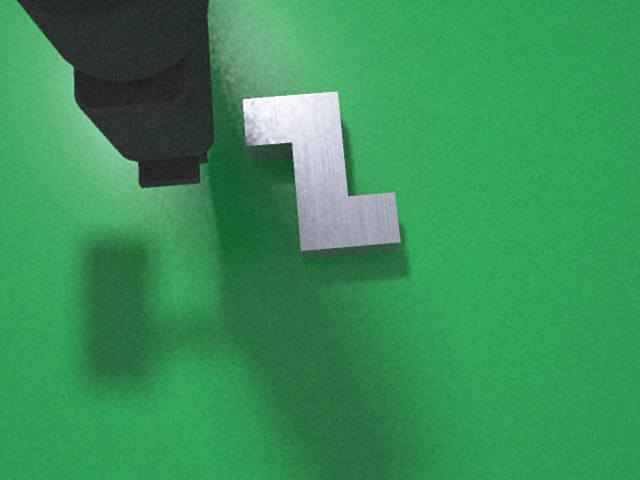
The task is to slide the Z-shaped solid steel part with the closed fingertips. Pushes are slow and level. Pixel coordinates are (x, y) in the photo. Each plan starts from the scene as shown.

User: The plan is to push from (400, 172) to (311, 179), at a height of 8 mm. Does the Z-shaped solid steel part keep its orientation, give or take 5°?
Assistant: Yes

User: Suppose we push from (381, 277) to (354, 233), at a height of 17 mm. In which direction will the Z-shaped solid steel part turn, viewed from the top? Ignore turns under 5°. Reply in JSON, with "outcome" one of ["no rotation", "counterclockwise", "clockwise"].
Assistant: {"outcome": "no rotation"}

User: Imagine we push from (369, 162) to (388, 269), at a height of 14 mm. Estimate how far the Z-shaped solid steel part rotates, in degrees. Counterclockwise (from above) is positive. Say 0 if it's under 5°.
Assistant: -33
